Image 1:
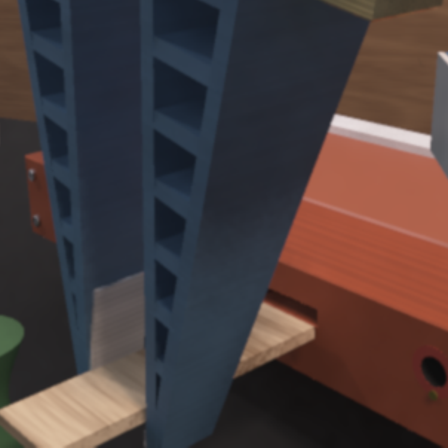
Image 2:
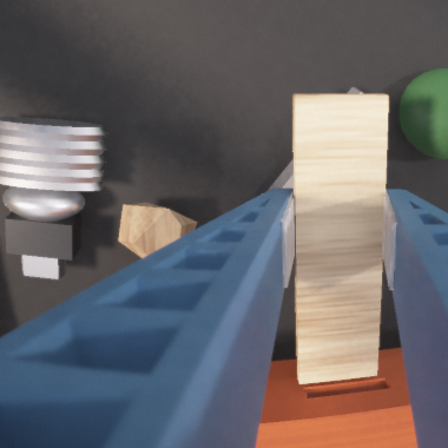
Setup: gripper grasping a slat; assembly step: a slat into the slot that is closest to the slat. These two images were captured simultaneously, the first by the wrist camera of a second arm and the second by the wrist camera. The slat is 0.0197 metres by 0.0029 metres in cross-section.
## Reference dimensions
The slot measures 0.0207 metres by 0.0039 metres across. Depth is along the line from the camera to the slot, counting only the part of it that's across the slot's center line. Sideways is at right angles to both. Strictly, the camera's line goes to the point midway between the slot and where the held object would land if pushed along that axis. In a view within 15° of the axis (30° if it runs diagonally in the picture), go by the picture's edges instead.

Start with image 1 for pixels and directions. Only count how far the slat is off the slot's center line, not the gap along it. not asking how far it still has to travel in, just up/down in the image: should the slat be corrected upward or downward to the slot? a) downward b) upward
b
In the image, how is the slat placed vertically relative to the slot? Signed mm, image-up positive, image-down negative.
-2.9 mm
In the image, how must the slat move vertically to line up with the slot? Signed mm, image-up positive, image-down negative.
+2.9 mm
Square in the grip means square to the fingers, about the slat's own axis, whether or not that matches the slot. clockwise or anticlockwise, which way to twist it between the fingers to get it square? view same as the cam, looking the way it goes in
clockwise
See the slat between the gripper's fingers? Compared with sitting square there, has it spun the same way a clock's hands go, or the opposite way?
It has spun the opposite way to a clock's hands, by 12.6°.
